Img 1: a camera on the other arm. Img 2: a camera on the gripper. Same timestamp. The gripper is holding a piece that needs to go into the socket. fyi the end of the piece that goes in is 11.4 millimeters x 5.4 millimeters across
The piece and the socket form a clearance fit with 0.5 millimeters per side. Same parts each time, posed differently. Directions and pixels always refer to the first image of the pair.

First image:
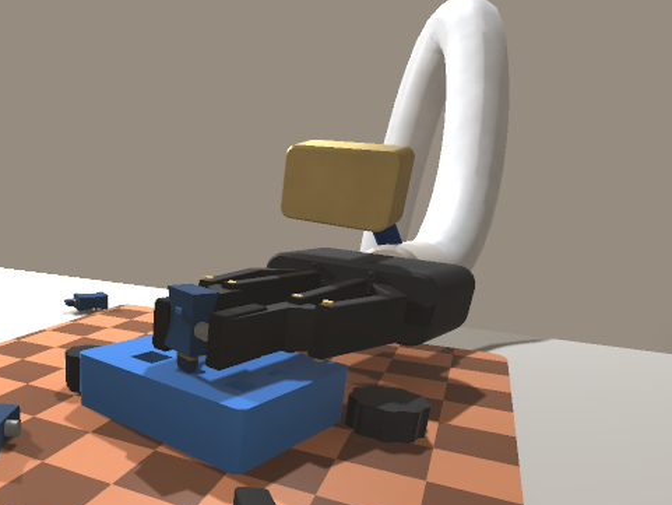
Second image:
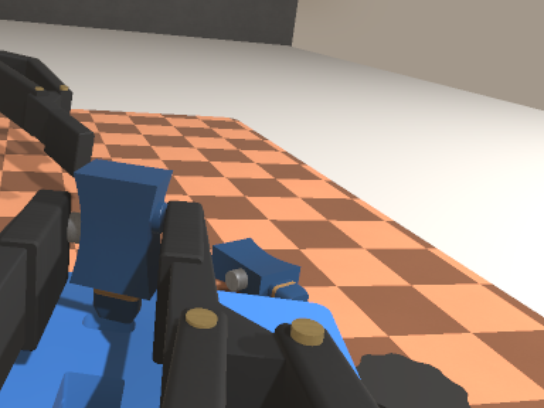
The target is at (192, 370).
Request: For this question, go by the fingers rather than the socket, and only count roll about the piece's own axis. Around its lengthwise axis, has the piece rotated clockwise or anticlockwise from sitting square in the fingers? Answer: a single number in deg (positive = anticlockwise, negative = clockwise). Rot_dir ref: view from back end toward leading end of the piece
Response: -13
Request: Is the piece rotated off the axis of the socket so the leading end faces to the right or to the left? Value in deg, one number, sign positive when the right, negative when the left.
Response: -2
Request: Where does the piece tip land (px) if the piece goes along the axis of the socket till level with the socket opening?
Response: (186, 370)

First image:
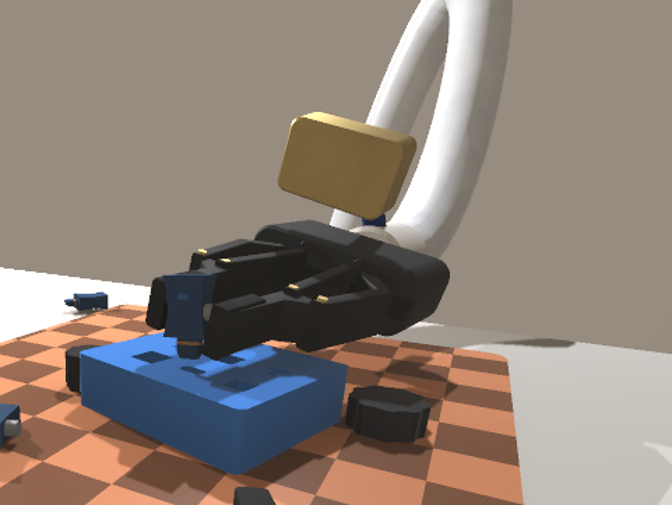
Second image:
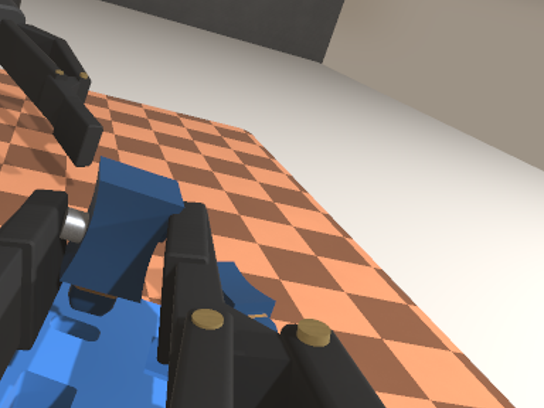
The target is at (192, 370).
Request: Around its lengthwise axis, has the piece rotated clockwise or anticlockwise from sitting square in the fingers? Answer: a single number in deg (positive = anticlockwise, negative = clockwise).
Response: 10
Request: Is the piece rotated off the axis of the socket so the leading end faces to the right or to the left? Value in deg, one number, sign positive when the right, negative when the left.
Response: 3
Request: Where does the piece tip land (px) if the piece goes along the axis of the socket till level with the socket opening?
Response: (189, 370)

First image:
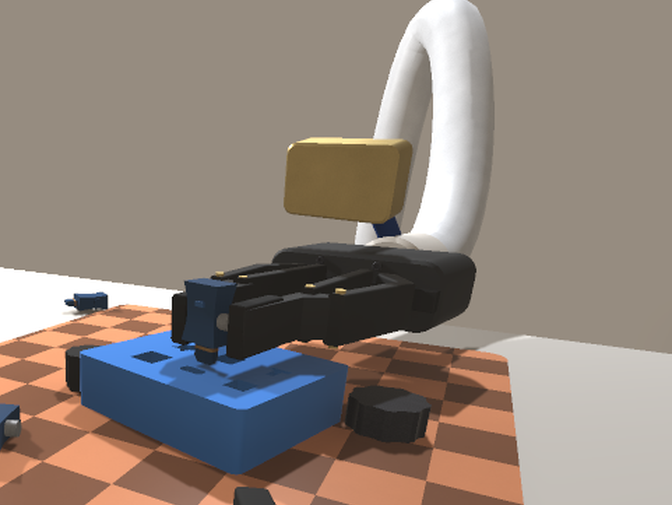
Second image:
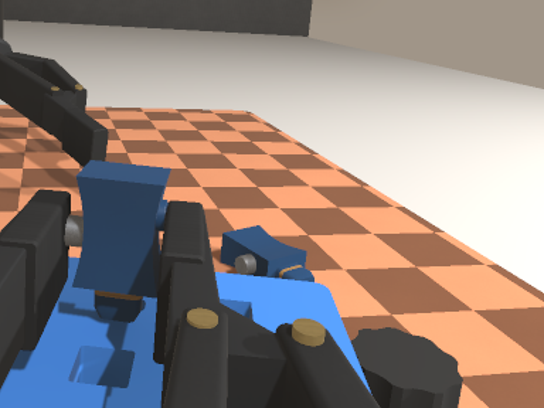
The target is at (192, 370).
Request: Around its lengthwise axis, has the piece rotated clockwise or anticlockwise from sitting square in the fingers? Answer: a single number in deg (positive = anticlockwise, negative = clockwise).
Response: -4
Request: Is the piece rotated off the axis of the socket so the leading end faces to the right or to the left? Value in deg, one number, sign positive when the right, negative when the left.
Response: 0
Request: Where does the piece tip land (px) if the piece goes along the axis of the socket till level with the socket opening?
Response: (205, 365)

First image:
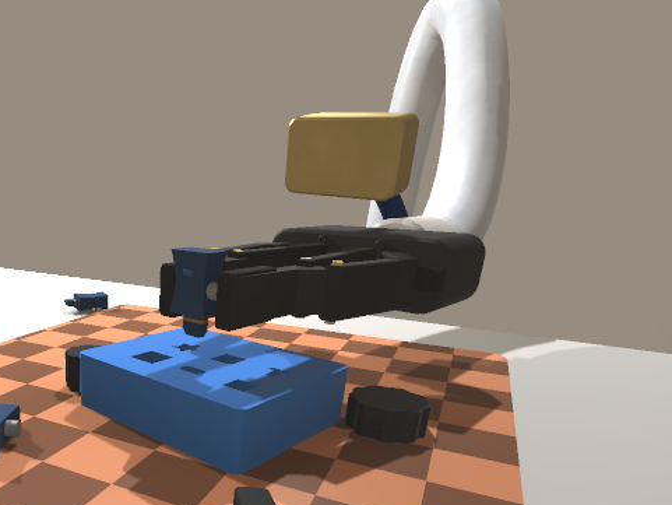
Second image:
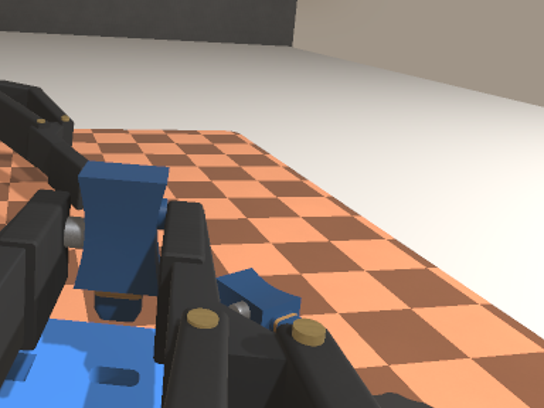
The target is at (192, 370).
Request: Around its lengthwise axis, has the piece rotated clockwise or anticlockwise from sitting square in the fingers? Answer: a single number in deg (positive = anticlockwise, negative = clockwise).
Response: 0
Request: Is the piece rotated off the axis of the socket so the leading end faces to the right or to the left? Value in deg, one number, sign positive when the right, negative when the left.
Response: 0
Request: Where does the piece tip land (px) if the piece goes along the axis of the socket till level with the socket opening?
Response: (192, 370)

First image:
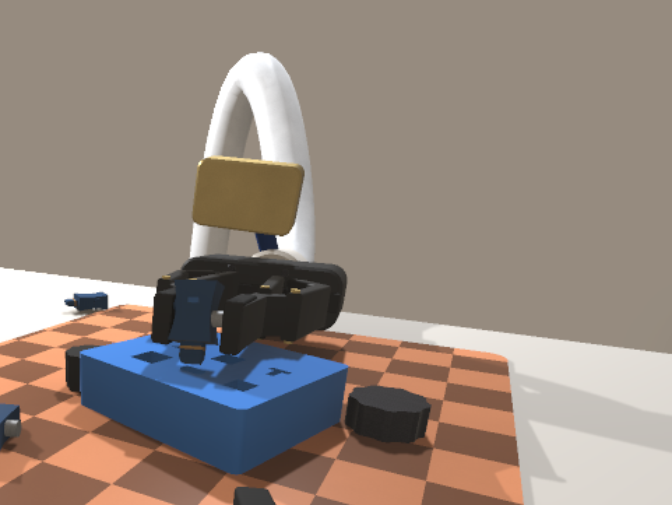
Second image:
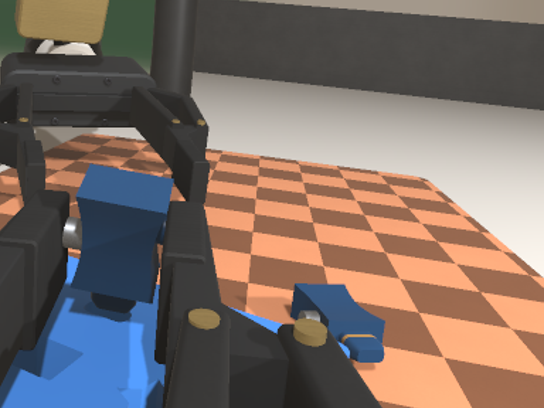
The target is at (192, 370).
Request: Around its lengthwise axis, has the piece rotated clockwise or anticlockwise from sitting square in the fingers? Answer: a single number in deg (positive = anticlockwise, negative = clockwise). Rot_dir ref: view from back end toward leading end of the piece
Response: -4
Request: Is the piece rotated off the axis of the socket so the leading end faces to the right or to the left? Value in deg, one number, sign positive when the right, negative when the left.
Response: -3
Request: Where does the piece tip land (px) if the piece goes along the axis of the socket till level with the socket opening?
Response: (190, 369)
